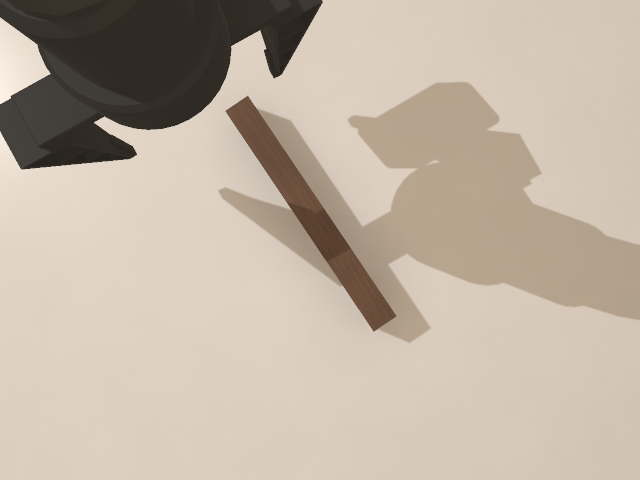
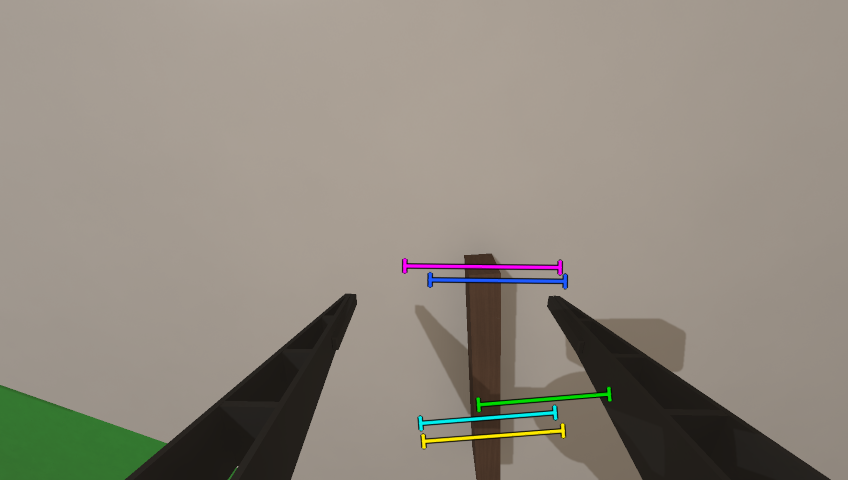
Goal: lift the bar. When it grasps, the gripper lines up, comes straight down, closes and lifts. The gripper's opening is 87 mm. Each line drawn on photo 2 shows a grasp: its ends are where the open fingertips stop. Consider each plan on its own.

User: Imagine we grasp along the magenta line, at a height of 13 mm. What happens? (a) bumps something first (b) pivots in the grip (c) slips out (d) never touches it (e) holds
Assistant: e

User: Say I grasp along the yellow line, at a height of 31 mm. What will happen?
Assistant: The fingers miss it, and close on air.

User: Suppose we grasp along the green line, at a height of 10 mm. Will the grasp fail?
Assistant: Yes
